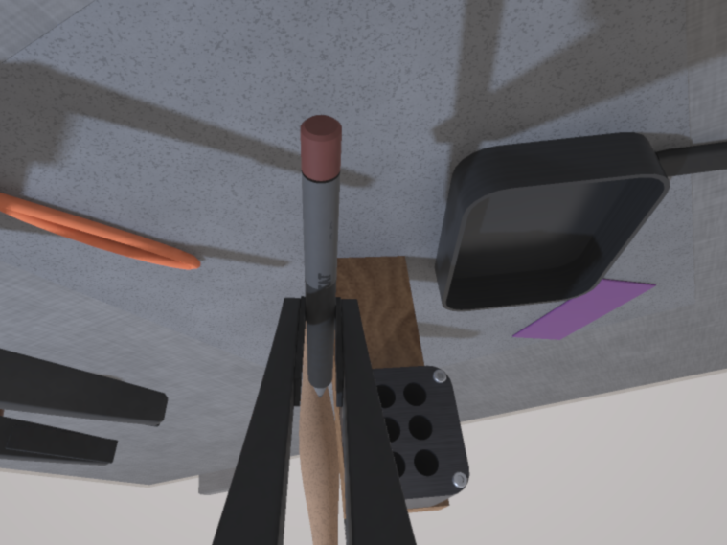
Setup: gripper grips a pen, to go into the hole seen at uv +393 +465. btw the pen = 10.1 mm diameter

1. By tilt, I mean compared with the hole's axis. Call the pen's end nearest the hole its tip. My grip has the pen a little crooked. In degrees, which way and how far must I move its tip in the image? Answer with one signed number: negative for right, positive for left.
4°
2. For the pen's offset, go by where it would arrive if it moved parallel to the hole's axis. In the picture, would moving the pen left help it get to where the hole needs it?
No
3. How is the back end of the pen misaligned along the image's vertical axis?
Tilted up
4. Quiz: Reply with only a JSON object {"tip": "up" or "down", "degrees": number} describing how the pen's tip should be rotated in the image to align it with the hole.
{"tip": "up", "degrees": 9}
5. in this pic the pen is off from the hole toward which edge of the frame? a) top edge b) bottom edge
a
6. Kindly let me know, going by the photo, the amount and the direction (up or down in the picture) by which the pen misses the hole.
Up, 24.4 mm
